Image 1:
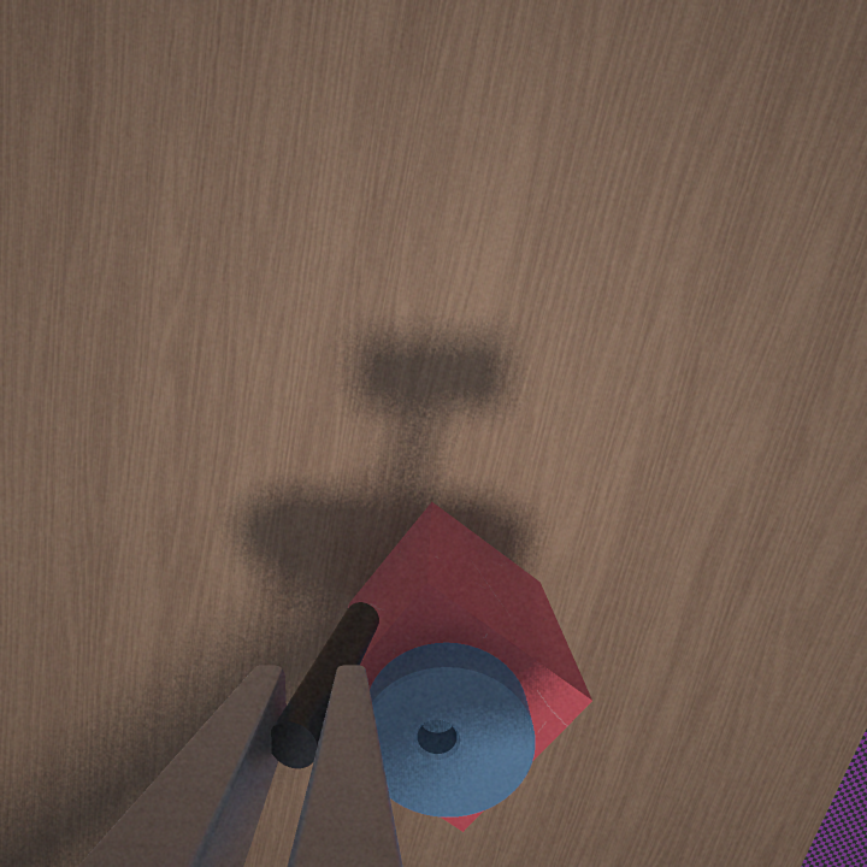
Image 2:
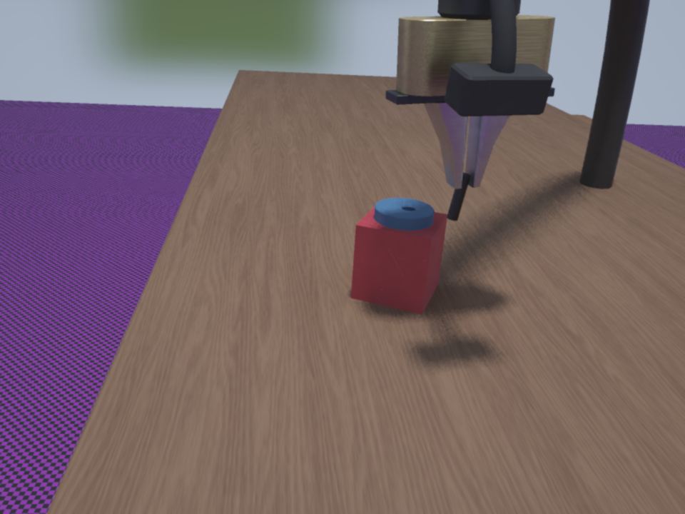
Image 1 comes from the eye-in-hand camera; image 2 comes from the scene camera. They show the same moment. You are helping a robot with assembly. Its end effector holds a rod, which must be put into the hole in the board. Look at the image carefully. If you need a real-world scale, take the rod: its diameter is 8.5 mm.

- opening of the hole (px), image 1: (437, 740)
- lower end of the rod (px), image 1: (362, 618)
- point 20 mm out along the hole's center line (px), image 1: (436, 820)
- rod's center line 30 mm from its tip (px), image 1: (307, 718)
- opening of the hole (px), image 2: (408, 208)
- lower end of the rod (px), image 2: (452, 218)
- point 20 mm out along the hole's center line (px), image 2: (411, 184)
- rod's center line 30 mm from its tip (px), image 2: (463, 181)
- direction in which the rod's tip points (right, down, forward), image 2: [-0.20, 0.90, 0.40]
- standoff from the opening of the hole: 0.0049 m
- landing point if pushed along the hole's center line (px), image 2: (451, 224)
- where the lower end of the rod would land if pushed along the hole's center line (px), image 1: (365, 606)
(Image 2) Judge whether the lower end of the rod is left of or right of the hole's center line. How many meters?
right, 0.0341 m
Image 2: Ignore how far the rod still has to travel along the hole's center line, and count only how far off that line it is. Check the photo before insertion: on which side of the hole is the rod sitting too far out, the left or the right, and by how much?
The right, 34.1 mm
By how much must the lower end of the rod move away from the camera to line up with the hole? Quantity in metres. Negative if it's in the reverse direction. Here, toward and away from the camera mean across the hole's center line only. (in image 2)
0.0270
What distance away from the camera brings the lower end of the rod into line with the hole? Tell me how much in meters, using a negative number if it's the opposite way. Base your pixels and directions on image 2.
0.0270
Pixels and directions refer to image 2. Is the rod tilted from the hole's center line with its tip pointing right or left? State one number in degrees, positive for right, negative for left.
-7.9
